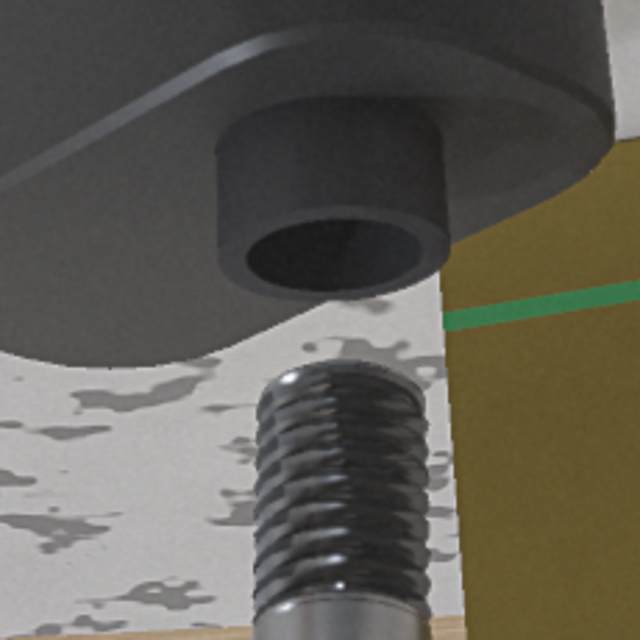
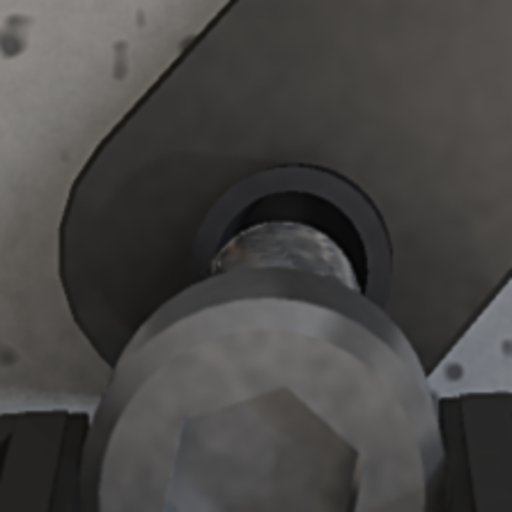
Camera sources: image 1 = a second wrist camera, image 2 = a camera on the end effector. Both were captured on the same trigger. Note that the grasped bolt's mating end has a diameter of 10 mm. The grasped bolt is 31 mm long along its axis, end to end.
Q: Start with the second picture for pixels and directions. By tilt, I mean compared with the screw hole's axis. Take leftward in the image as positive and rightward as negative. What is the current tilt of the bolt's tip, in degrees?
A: 3°
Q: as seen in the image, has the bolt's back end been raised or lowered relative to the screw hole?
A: it's been lowered.
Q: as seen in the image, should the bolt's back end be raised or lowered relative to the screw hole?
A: it should be raised.
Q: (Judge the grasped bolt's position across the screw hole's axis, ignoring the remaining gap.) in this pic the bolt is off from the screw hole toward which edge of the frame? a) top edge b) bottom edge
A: b
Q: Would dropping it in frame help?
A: No
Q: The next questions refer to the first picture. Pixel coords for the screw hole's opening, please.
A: x=334, y=256
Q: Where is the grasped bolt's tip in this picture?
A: x=342, y=400
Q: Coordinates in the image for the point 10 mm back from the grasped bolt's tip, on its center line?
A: x=342, y=562
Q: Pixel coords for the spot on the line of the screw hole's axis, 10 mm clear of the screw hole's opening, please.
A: x=343, y=416
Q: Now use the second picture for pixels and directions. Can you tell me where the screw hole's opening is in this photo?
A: x=290, y=270
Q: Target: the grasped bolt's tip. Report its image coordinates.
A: x=280, y=298
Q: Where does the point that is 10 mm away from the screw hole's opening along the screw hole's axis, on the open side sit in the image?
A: x=279, y=285
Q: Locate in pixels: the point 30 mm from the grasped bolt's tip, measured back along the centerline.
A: x=263, y=487
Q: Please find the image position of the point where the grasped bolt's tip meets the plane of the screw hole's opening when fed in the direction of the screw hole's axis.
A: x=291, y=283
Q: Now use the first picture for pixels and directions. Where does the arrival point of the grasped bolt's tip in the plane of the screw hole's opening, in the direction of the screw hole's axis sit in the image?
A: x=334, y=250
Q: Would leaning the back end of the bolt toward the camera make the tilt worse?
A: Yes
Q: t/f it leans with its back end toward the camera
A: true
